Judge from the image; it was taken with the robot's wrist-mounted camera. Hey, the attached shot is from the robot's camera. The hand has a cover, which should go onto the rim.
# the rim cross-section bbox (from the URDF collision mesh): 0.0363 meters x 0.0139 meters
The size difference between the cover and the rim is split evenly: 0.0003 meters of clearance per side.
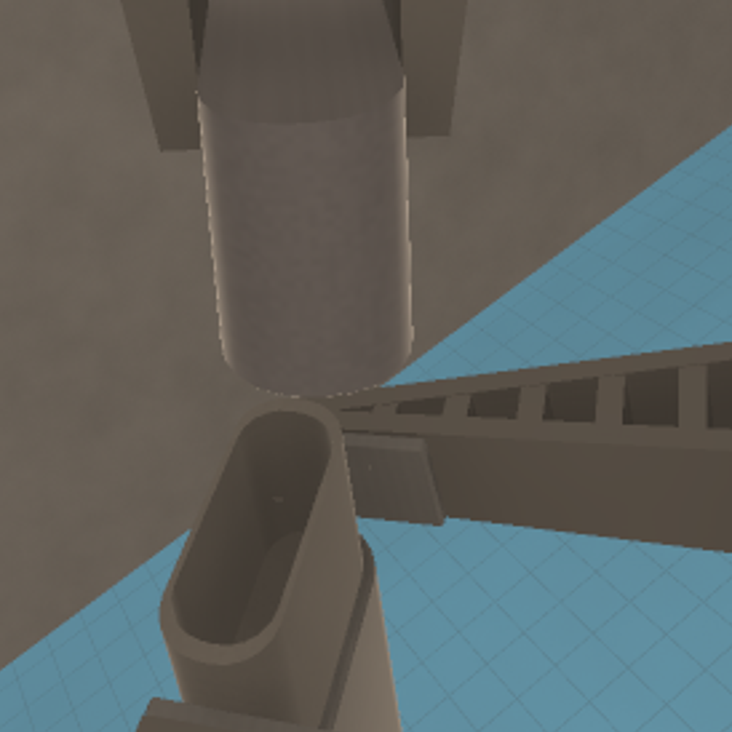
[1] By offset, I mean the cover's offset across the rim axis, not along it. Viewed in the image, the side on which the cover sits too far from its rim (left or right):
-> Right

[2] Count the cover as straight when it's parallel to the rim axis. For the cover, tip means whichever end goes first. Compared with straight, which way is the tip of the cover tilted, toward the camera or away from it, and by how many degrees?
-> Toward the camera, 7°

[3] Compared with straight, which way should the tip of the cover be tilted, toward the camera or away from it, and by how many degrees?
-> Away from the camera, 7°

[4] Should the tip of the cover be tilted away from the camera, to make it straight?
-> Yes

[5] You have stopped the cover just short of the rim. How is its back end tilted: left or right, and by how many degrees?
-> Right, 5°

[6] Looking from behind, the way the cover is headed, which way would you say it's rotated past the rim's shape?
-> Counterclockwise.

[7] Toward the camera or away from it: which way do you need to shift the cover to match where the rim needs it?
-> Toward

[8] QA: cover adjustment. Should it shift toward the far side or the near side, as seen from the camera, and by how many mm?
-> Near side, 4 mm

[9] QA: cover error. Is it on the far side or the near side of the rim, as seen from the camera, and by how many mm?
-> Far side, 4 mm
